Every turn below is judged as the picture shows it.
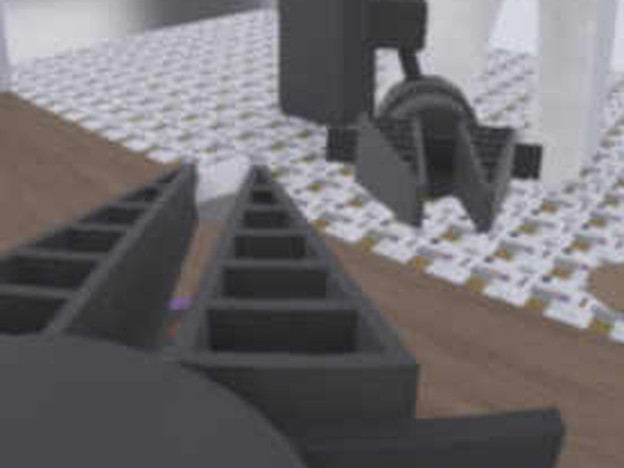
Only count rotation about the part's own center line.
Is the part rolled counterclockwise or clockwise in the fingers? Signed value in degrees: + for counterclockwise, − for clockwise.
18.5
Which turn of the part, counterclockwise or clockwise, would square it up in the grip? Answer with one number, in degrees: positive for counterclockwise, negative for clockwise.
-18.5
